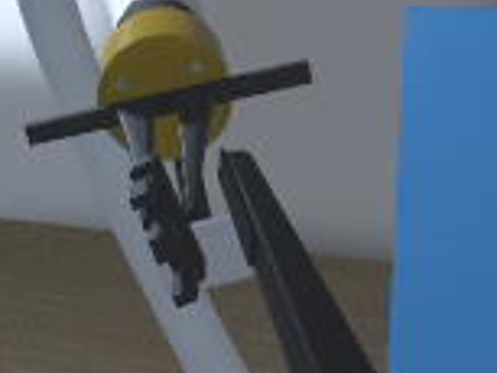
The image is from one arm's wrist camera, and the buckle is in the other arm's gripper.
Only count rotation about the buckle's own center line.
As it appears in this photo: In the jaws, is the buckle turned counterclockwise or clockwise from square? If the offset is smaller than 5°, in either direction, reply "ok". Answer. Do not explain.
counterclockwise
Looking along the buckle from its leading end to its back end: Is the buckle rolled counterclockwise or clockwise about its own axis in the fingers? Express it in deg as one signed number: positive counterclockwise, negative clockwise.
11
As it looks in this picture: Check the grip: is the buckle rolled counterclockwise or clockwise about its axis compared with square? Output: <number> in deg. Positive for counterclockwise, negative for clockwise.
11
